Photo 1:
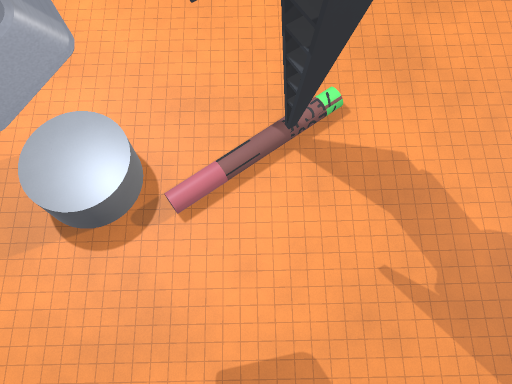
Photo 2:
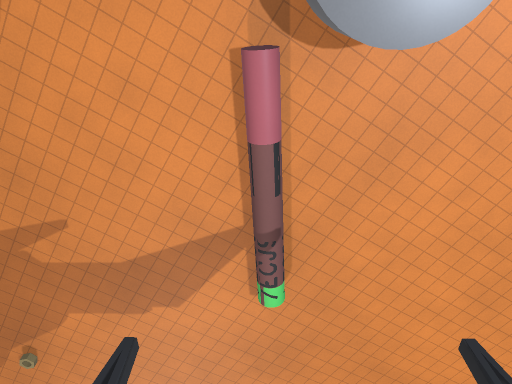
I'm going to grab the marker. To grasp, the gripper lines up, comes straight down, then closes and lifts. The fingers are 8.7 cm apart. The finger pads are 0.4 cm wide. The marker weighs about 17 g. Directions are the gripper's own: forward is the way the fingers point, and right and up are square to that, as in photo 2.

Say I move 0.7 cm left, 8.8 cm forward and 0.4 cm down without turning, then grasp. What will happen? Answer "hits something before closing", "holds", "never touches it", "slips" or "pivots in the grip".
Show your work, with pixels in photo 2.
Open fingertips: (178, 197) and (356, 196)
Their height above the table: 1.4 cm
Way in: clear.
The fingers overlap it by 0.2 cm from their tips.
They meet a corner or a slope.
That's too steep for friction to hold.
Answer: slips

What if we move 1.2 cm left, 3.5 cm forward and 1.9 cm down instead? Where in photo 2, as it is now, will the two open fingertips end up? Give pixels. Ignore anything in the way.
(143, 301) and (371, 301)

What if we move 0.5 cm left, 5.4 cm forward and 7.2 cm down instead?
(182, 351) and (358, 352)

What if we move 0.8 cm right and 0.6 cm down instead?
(169, 357) and (482, 358)
